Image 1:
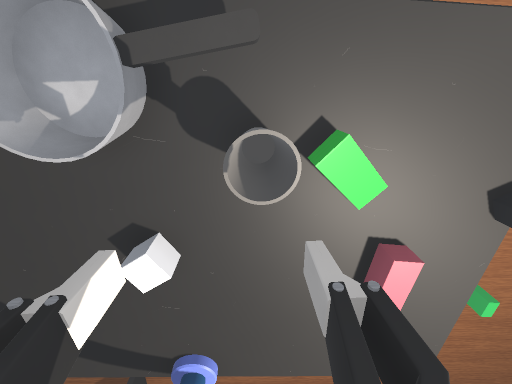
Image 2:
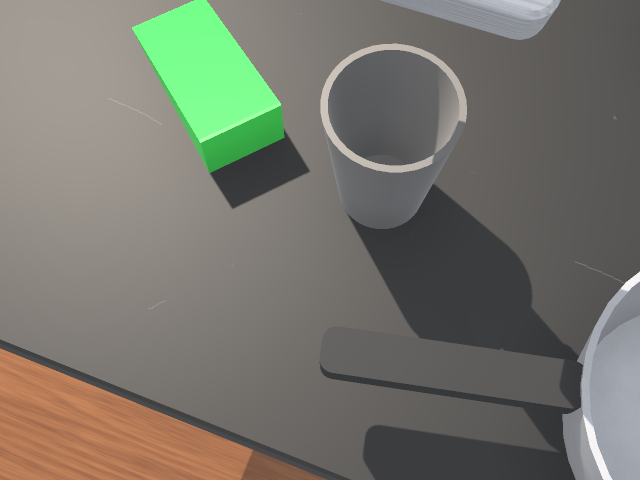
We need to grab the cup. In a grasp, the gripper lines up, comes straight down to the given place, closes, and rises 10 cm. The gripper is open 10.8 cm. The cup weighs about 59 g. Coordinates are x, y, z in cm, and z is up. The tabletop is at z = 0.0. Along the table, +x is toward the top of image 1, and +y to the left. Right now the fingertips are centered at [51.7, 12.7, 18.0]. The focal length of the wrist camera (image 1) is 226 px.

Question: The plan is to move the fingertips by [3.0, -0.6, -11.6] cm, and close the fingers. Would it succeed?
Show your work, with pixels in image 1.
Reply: Open fingertips: [180, 162] and [286, 158]
Their height above the table: 6.4 cm
Way in: a finger hits the cup at [300, 160].
Answer: No.
